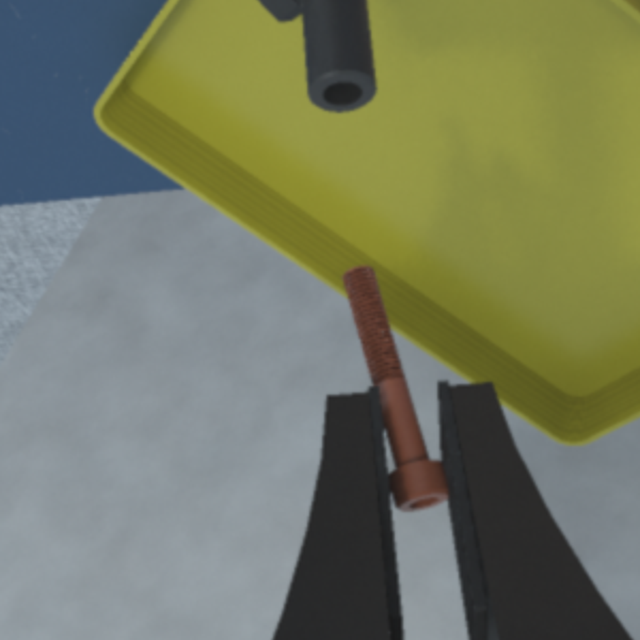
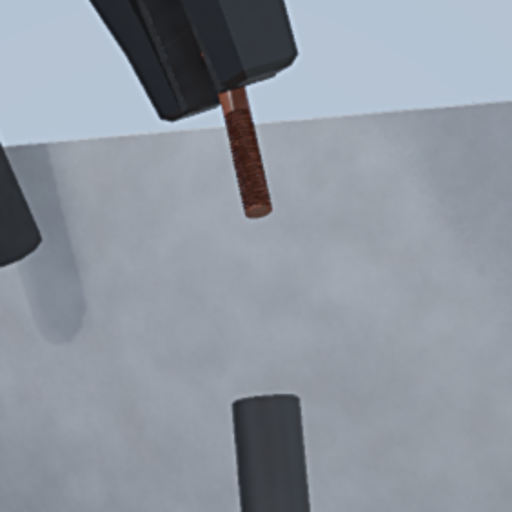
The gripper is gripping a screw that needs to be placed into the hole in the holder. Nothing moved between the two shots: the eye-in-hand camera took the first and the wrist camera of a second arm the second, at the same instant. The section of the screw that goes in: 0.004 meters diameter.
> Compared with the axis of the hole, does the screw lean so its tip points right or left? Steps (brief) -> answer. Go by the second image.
Tip at (259, 212)
10 mm back along its center line: (244, 145)
If it were straight, that would be at (252, 140)
The difference has a component of 8.5 px left
At about 7.41 px/mm, that's 8.5 / 7.41 = 1.1 mm
Its rear end leans asin(1.1 / 10) = 6° that way, so its tip points right
So: Right

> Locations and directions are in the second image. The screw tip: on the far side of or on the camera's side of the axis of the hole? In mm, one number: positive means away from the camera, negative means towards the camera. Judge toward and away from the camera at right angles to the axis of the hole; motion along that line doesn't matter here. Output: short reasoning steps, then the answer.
The second image: tip at (259, 212), hole at (265, 398)
The first image: tip at (357, 273), hole at (342, 93)
Let g be the gap along the axis, d the offset away from the second image's camera, and s the offset to the right in the second image
s ≈ 1.4 mm
In the second image it looks 24.8 mm out along the axis: 0.99 g - 0.1 d = 24.8
In the first image it looks -0.1 mm across the axis (right is positive): 0.71 d - 0.7 s = -0.1
Solving: g = 25.2 mm, d = 1.2 mm
So: 1.2

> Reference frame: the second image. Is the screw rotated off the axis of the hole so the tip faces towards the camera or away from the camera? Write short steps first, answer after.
Tip at (259, 212)
10 mm back along its center line: (244, 145)
If it were straight, that would be at (252, 140)
The difference has a component of 3.4 px away from the camera
At about 2.71 px/mm, that's 3.4 / 2.71 = 1.3 mm
Its rear end leans asin(1.3 / 10) = 7° that way, so its tip points towards the camera
So: Towards
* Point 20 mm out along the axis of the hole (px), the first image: (354, 228)
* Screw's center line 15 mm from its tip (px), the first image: (390, 388)
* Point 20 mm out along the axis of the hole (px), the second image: (251, 248)
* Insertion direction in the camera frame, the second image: [0.08, 0.99, -0.10]
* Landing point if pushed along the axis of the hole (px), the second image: (276, 398)
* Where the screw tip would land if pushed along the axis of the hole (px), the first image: (342, 102)
